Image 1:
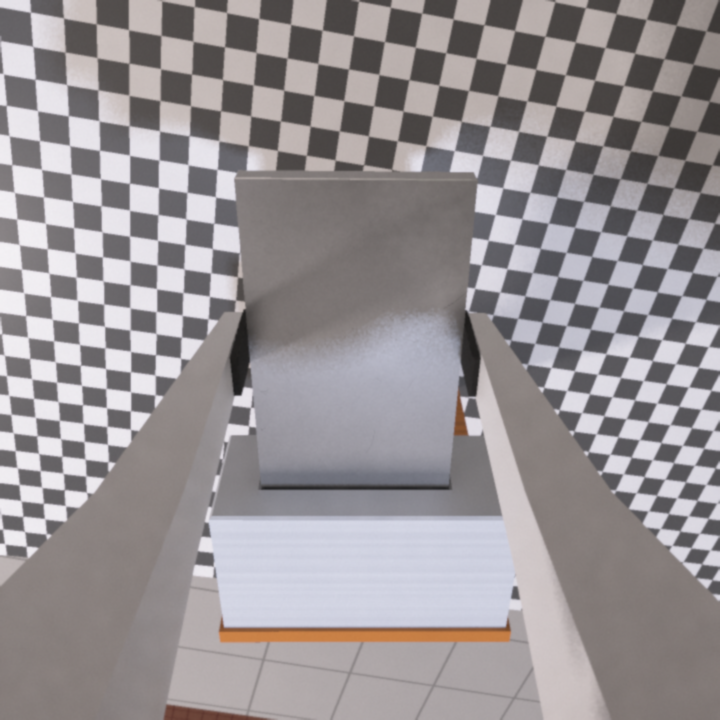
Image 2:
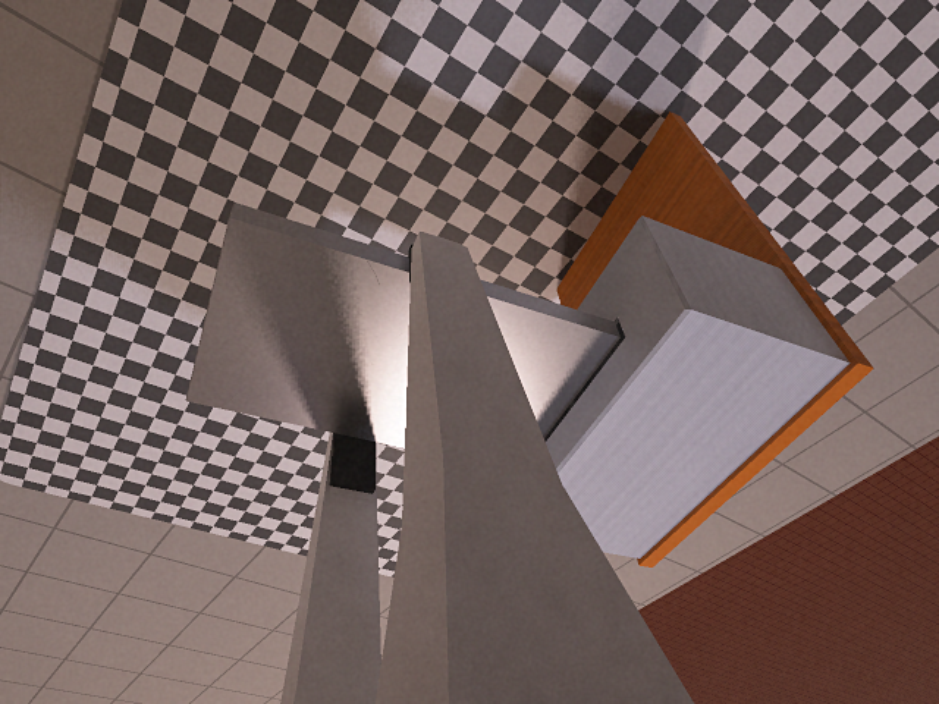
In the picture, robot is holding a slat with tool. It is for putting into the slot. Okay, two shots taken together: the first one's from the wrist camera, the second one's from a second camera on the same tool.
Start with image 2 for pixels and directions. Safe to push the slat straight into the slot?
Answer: Yes. It's lined up and straight, so slide it straight in.
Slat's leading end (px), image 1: [355, 480]
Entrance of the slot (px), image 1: [355, 480]
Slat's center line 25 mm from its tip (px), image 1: [355, 394]
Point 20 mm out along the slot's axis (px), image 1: [355, 413]
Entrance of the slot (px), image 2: [564, 403]
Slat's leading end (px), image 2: [563, 403]
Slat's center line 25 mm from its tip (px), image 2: [458, 375]
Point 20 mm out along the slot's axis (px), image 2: [481, 381]
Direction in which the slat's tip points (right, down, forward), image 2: [0.91, 0.25, 0.33]
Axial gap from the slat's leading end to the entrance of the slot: 0.1 mm
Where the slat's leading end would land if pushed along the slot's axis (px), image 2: [564, 403]
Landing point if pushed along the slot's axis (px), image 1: [355, 480]
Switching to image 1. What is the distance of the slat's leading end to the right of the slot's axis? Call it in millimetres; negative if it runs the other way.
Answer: -0.1
